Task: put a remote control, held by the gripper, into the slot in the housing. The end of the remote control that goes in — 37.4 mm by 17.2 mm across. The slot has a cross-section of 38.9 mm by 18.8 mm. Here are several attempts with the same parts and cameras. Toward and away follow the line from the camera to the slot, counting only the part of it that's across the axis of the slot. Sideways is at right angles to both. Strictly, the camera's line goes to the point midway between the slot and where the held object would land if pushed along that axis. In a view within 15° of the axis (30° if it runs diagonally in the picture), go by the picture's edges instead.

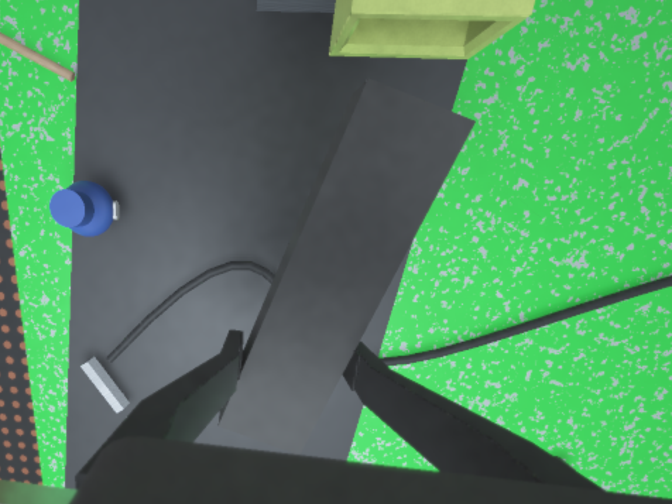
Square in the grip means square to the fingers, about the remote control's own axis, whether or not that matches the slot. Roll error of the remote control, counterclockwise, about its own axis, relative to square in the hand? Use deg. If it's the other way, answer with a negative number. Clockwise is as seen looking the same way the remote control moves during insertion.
-2
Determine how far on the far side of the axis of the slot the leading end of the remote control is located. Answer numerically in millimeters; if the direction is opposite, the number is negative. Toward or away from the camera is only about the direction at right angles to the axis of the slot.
3.5
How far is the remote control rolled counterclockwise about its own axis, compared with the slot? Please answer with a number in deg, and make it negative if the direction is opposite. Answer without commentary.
-2
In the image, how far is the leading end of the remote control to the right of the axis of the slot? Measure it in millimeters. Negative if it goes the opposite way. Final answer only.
2.0
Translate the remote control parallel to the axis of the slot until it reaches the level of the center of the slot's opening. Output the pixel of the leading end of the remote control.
(422, 42)
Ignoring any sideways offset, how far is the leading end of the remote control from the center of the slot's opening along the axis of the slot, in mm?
18.9 mm

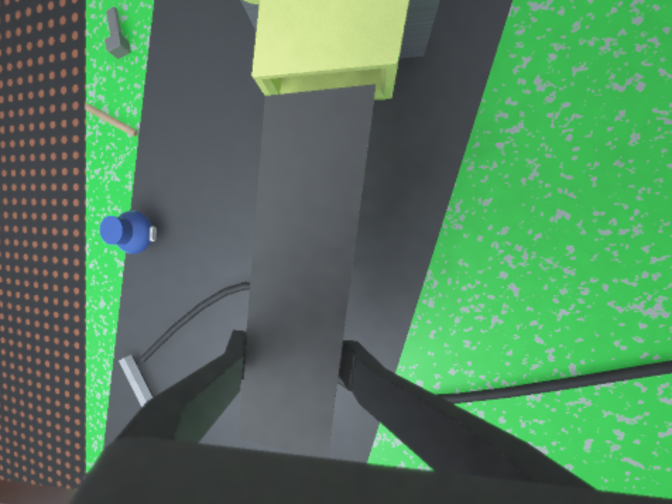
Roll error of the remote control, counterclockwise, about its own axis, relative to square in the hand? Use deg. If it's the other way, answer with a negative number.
17
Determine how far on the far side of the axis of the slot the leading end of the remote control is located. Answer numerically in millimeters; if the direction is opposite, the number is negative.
-4.9
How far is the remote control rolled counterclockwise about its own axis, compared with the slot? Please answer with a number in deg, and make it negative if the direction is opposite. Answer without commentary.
-2
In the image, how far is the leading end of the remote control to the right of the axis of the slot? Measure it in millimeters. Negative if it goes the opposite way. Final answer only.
-0.8
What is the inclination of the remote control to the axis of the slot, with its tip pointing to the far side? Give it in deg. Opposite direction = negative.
1
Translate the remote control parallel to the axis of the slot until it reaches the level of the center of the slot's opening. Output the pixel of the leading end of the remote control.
(322, 82)
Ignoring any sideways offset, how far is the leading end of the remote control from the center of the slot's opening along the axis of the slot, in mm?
6.0 mm

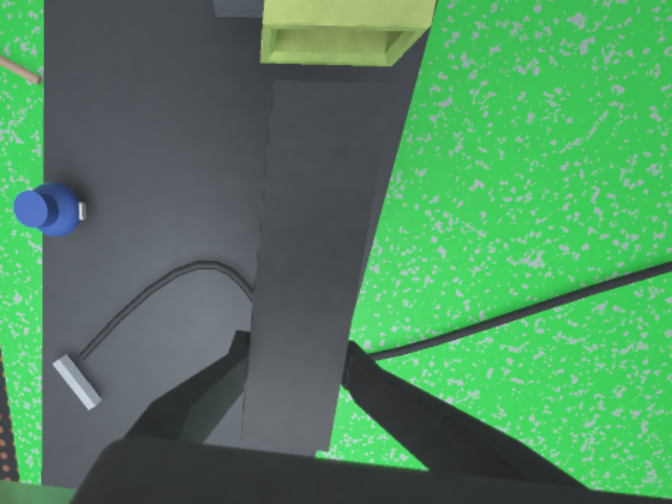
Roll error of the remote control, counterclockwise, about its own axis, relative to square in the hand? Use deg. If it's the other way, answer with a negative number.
0
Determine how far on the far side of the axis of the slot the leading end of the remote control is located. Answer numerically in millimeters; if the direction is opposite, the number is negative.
0.0
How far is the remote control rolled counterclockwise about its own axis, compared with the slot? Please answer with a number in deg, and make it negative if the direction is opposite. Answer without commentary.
0
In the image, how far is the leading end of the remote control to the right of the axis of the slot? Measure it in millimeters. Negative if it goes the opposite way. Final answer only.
0.0
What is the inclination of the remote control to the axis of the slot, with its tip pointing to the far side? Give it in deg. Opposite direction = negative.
0
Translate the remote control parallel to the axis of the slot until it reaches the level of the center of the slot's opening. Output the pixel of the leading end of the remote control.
(333, 47)
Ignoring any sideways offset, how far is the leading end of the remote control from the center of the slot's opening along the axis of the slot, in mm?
12.9 mm

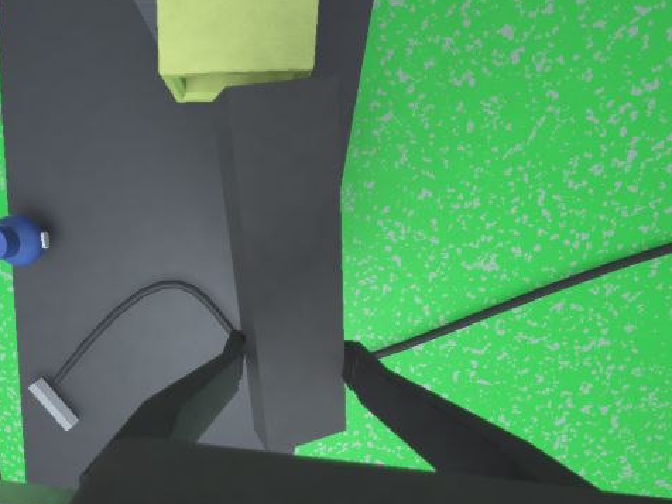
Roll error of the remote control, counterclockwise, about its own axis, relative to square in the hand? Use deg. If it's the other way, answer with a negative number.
-21
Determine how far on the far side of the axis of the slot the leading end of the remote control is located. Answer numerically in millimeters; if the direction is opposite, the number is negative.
-9.1
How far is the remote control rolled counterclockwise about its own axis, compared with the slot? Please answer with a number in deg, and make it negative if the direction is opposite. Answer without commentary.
-20
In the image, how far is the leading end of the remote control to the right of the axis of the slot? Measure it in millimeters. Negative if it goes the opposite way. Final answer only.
12.2
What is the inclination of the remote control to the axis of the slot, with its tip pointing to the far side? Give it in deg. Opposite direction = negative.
-6
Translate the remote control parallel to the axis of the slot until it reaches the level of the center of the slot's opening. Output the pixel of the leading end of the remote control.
(272, 76)
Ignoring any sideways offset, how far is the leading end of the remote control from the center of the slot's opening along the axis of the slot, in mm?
3.6 mm

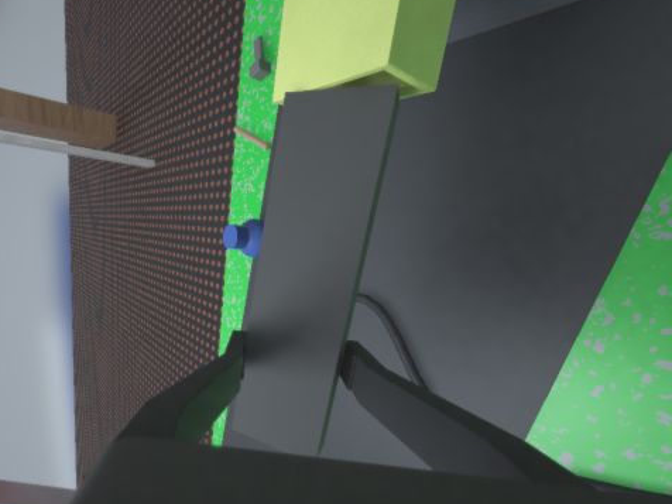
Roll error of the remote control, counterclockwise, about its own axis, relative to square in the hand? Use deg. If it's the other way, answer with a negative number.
24
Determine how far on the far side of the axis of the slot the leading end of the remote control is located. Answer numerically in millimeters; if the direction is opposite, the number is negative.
-2.0
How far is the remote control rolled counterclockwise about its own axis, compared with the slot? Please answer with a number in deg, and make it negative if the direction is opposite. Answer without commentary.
-27
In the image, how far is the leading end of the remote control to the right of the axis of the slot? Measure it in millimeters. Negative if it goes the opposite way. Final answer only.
-1.5
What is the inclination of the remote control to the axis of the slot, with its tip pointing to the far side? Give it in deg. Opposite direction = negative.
3
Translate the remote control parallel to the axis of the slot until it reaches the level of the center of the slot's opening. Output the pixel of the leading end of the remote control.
(342, 95)
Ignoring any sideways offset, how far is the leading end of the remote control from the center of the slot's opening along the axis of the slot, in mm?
1.0 mm

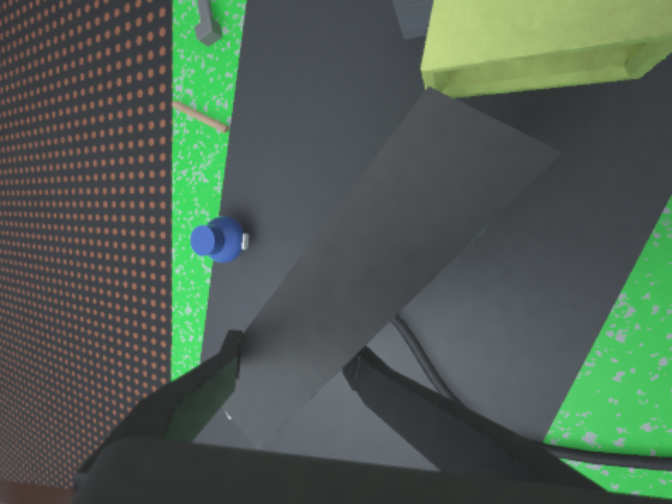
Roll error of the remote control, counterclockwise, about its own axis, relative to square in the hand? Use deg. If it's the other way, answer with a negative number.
35
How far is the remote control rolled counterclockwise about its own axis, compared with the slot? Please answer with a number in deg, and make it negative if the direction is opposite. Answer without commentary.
2
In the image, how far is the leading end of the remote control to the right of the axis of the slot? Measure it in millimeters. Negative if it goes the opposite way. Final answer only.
-5.7
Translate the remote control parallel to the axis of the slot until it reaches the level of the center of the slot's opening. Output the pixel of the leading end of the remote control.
(501, 76)
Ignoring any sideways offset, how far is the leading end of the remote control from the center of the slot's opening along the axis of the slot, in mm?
12.3 mm

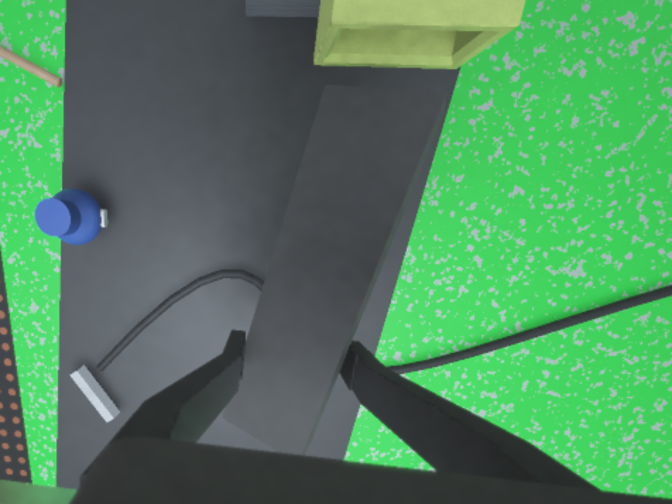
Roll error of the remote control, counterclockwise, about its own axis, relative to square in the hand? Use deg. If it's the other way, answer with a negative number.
27
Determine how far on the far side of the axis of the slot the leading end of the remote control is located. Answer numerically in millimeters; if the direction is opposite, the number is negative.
8.3
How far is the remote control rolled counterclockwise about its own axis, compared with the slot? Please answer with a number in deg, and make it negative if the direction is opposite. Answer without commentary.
27
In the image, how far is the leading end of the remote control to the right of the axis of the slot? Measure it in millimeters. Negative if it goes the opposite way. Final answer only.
-2.4
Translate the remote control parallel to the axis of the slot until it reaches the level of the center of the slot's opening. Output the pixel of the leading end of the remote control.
(390, 60)
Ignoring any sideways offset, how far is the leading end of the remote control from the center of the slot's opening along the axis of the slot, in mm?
11.3 mm

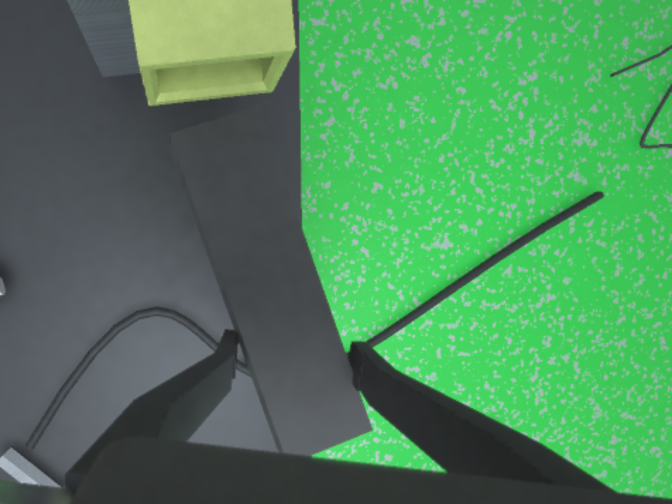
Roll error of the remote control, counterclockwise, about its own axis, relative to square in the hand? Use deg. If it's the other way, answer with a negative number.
-10
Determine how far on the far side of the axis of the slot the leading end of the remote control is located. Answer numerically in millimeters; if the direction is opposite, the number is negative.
22.1
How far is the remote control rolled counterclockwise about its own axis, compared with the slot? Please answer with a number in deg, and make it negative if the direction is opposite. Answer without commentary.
-2
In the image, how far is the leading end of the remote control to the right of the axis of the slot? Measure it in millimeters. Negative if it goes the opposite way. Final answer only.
-3.1
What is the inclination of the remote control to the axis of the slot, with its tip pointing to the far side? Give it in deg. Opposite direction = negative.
7
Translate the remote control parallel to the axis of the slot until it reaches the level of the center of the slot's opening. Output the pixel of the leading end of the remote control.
(209, 108)
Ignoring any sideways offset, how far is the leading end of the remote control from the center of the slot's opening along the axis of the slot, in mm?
8.6 mm
